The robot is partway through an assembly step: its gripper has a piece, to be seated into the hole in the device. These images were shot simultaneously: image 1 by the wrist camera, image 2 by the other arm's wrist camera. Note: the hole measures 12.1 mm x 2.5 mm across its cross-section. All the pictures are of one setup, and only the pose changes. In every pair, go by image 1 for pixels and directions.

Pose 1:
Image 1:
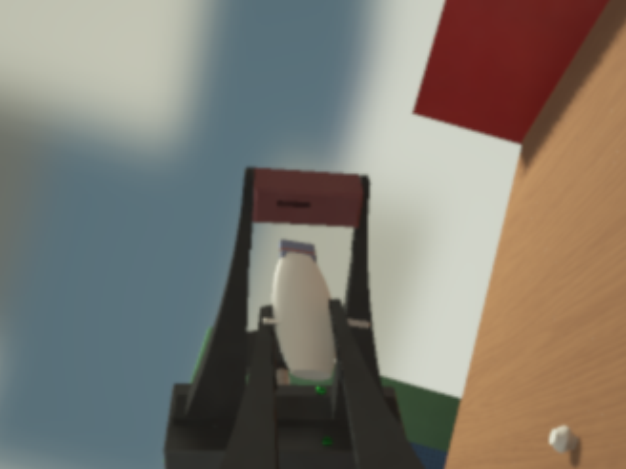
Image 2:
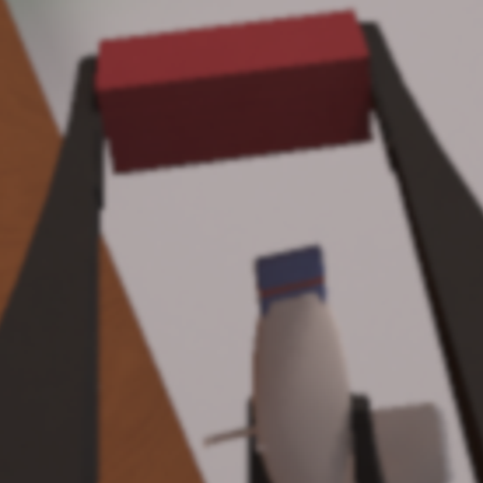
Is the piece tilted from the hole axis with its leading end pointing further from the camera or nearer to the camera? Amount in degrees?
4° further
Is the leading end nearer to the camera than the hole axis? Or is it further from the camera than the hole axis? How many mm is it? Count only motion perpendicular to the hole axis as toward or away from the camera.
0 mm
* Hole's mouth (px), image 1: (293, 204)
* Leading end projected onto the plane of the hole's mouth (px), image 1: (293, 204)

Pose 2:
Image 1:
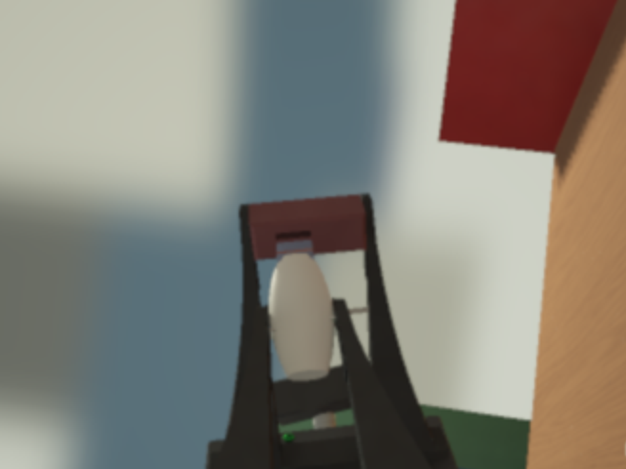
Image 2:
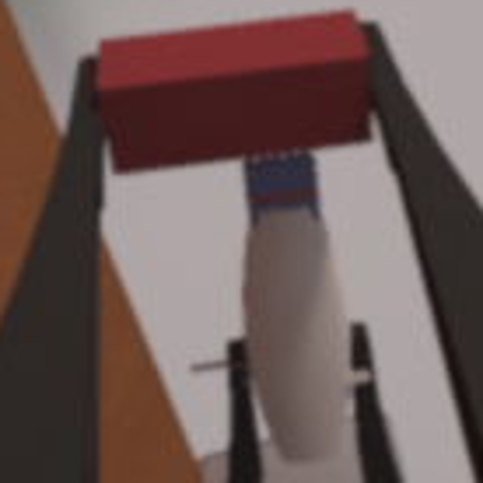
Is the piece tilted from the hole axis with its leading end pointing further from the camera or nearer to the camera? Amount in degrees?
0°
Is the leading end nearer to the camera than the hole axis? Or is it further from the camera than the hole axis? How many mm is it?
0 mm
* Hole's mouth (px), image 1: (293, 235)
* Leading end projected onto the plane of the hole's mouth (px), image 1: (293, 235)

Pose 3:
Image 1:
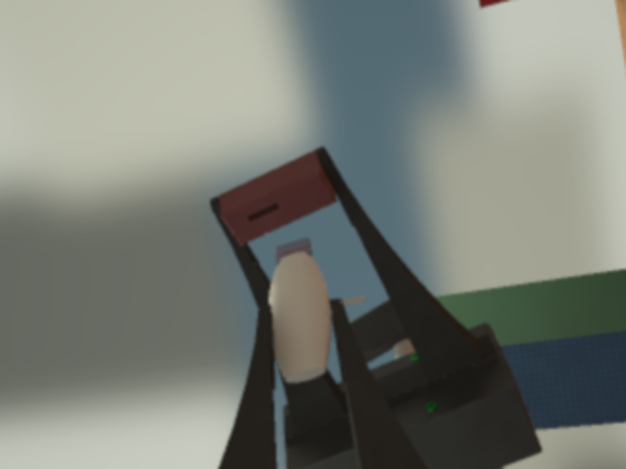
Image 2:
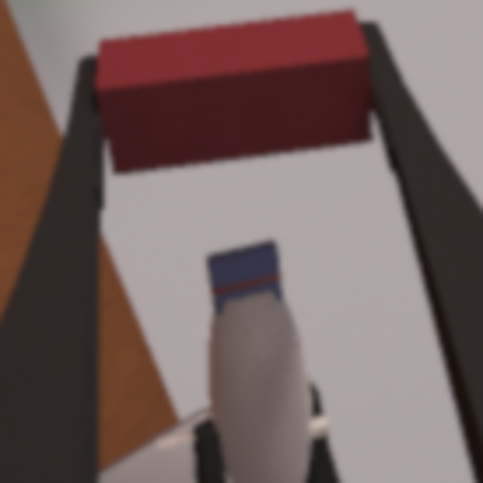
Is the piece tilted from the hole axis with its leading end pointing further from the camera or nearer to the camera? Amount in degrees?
5° further
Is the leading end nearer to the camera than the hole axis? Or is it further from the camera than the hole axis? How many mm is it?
1 mm further
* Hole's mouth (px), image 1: (263, 212)
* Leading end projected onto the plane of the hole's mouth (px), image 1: (287, 212)

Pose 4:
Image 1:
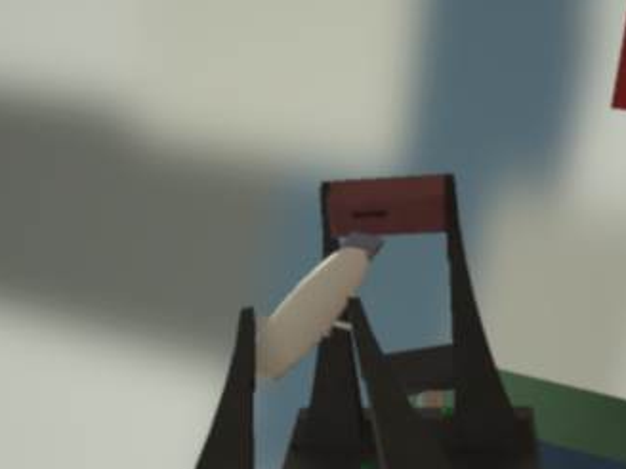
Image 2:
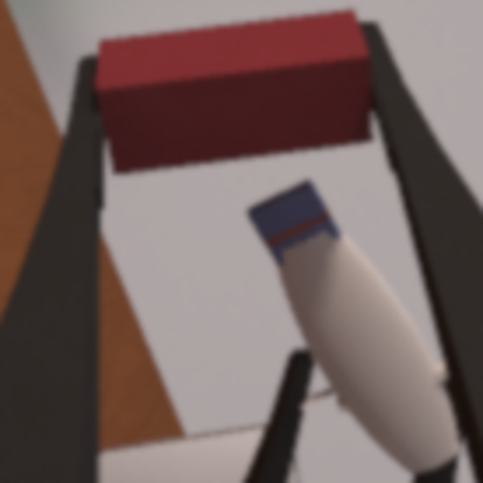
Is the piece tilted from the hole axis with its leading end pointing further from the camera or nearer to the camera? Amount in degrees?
7° nearer
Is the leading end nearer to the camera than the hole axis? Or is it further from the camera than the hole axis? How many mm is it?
1 mm further
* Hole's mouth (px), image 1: (369, 214)
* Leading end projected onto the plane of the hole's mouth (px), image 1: (372, 217)

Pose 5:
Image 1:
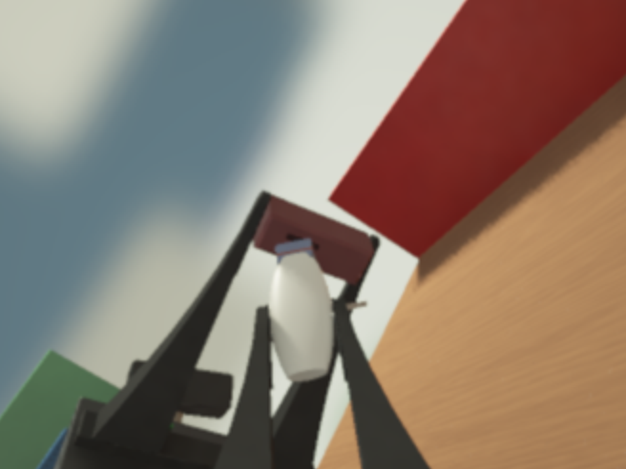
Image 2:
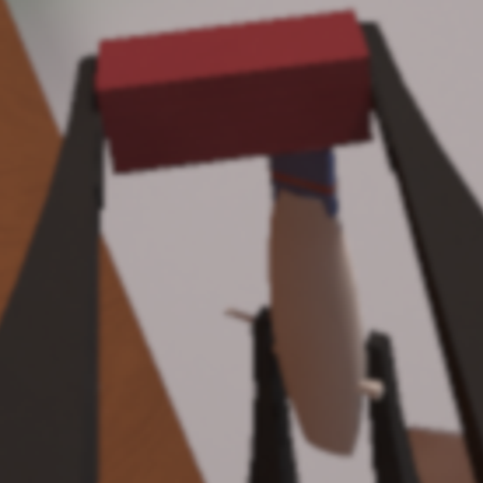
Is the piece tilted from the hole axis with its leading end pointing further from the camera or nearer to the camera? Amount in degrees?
0°
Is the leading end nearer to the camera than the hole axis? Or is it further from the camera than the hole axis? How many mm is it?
2 mm nearer
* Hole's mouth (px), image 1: (302, 242)
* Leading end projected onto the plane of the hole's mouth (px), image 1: (293, 238)

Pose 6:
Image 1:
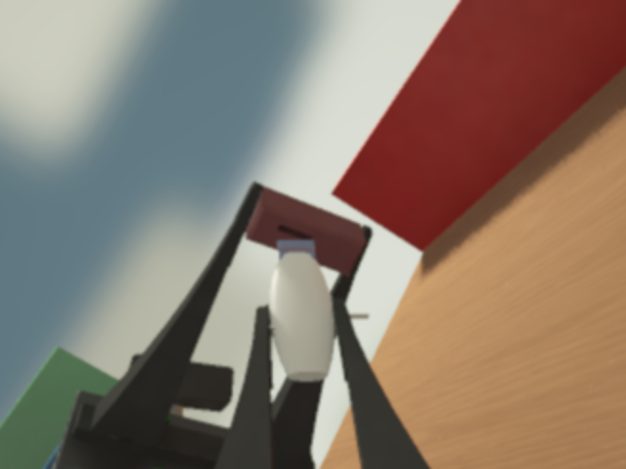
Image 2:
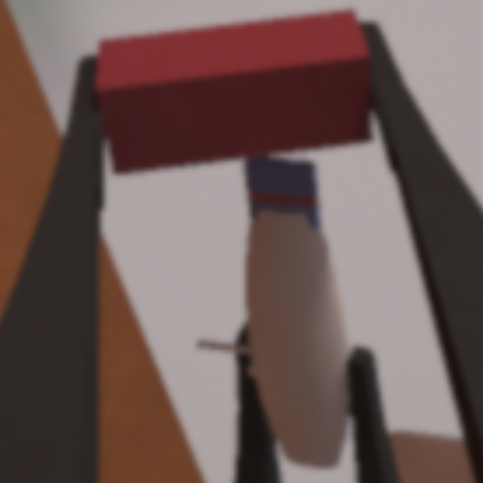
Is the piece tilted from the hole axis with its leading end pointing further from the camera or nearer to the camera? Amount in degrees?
1° nearer
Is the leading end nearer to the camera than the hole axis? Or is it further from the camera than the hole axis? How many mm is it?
0 mm
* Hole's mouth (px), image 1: (294, 233)
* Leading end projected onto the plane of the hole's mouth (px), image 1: (294, 232)
